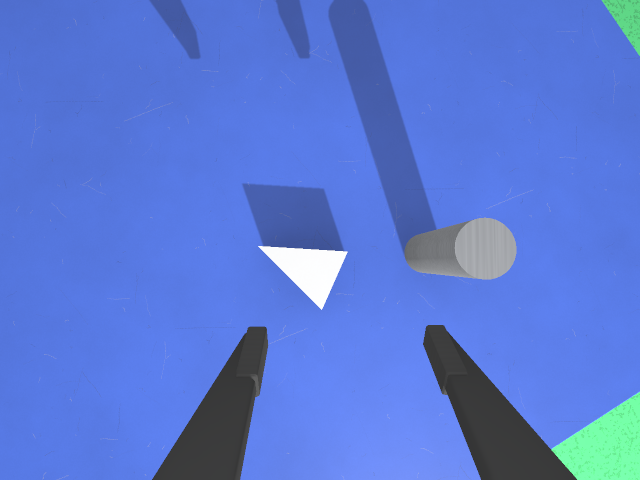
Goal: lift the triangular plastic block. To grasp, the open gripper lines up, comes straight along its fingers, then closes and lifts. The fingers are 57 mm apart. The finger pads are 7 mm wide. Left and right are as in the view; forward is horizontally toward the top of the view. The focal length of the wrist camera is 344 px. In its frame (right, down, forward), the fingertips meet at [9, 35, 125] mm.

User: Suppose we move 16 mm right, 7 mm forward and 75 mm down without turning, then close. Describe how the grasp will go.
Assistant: A finger hits the triangular plastic block on the way in.

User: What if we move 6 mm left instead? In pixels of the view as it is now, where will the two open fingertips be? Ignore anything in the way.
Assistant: [250, 336] and [407, 334]

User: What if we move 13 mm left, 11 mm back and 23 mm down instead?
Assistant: [244, 349] and [377, 348]

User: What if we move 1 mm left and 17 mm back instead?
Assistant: [263, 385] and [421, 383]

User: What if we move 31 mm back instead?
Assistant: [266, 425] and [425, 423]
